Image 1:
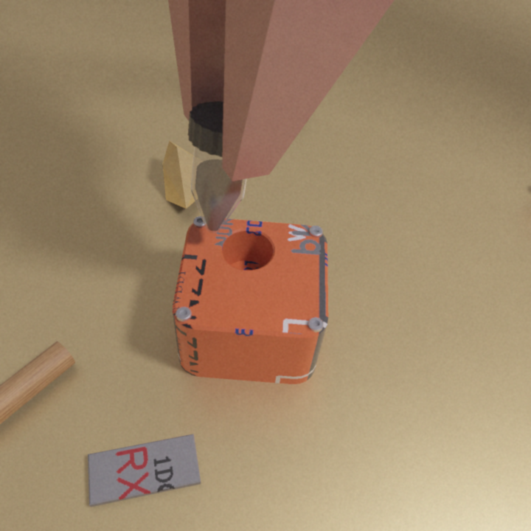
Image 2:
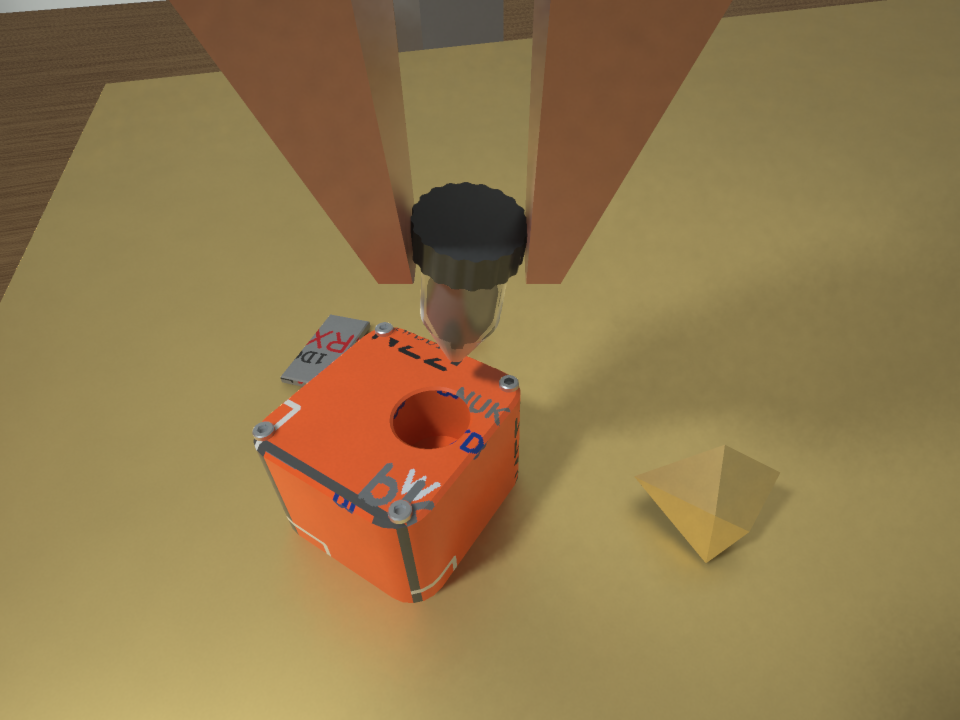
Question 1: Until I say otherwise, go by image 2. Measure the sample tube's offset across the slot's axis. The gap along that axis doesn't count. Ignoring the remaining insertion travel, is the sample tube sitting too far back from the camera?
Yes.

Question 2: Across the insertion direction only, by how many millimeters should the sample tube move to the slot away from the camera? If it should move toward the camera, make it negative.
-12 mm

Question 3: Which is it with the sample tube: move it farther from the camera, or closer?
Move it closer to the camera, 12 mm.

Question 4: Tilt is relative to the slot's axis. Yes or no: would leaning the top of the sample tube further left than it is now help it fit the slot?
yes

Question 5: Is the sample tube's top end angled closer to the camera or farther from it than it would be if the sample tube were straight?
It's angled closer to the camera.

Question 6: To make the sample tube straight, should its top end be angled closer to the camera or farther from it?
It should be angled farther from the camera.

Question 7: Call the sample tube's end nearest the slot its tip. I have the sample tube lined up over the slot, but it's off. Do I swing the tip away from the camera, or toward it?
Toward the camera.

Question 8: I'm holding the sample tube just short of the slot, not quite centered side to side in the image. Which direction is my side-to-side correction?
Leftward.

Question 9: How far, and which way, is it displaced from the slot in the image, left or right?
9 mm right

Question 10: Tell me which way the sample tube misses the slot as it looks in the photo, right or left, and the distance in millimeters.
Right, 9 millimeters
